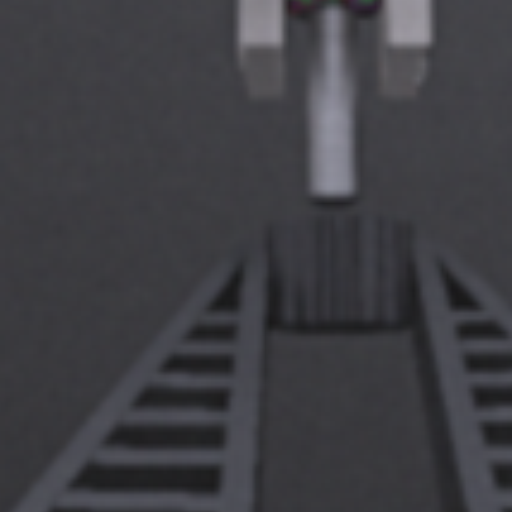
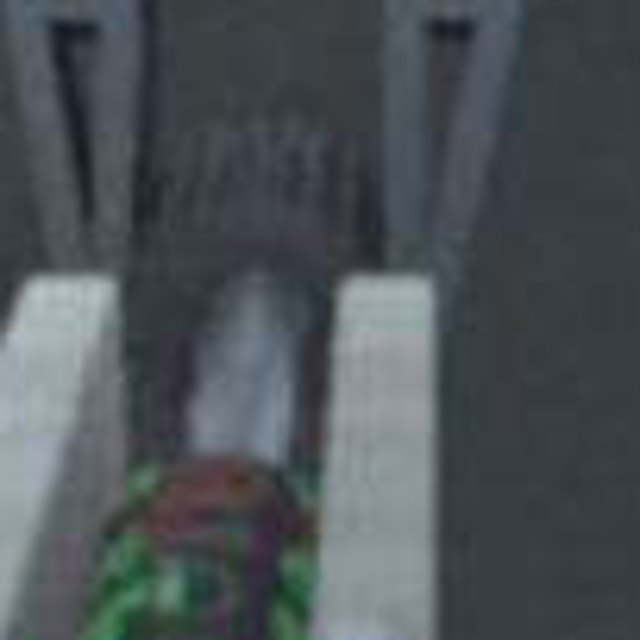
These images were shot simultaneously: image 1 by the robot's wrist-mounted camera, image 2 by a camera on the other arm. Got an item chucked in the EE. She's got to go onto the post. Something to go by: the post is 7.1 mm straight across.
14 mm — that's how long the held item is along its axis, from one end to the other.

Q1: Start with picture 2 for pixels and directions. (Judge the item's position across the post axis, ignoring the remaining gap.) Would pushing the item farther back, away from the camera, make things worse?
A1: Yes
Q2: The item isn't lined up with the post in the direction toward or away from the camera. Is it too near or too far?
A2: Too far
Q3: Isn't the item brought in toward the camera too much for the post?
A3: No
